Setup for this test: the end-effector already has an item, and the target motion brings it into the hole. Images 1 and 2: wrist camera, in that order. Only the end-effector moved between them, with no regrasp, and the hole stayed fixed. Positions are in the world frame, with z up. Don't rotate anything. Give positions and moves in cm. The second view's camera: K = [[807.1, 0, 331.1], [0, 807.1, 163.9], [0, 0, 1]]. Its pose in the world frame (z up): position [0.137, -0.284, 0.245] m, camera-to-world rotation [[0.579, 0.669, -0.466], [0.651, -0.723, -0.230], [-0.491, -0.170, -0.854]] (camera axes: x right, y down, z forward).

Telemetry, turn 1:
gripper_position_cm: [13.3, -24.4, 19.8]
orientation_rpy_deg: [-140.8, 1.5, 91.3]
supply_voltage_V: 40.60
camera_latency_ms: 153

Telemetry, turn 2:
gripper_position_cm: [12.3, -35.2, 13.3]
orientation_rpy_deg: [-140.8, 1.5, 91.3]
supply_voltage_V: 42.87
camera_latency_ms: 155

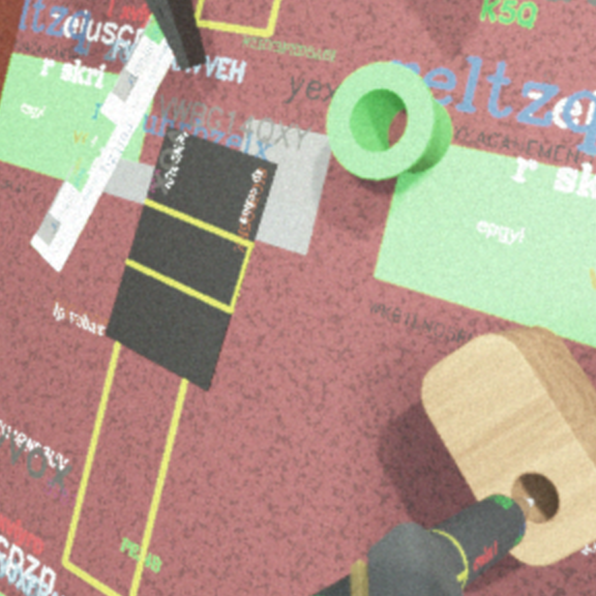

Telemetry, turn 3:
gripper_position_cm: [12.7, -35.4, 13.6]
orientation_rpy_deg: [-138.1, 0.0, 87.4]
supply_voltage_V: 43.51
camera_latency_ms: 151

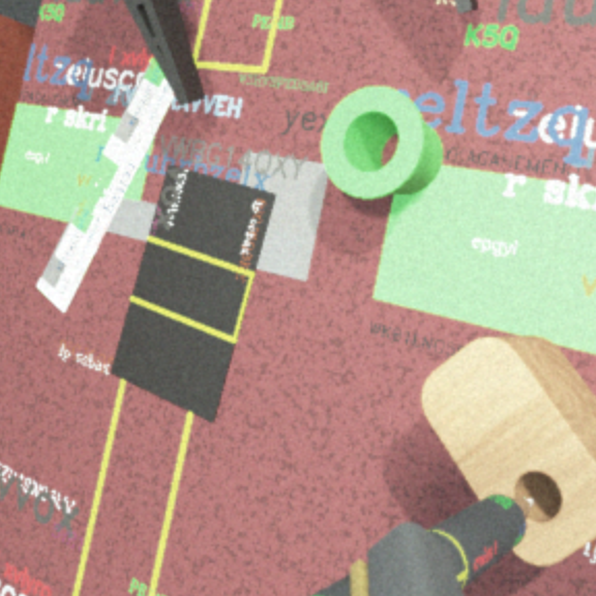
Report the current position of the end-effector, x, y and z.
[12.7, -35.4, 13.6]
